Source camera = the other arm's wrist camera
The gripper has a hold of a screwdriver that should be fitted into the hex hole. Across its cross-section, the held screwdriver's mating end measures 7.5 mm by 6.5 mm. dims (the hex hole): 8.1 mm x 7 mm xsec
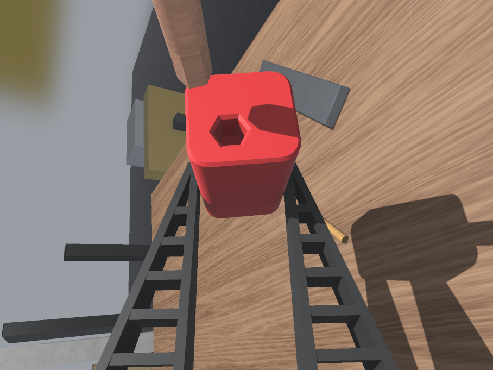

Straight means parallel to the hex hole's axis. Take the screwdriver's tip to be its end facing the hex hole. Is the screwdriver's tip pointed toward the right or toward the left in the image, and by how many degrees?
Toward the right, 2°
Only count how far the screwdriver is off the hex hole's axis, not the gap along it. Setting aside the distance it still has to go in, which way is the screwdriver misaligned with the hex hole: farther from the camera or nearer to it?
Farther
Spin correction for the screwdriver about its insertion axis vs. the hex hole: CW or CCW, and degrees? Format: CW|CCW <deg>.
CW 9
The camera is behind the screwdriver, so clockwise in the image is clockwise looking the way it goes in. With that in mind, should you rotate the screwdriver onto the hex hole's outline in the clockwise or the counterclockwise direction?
Rotate it in the clockwise direction.
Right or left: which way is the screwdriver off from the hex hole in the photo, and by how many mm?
Left, 6 mm
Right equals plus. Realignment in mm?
6 mm
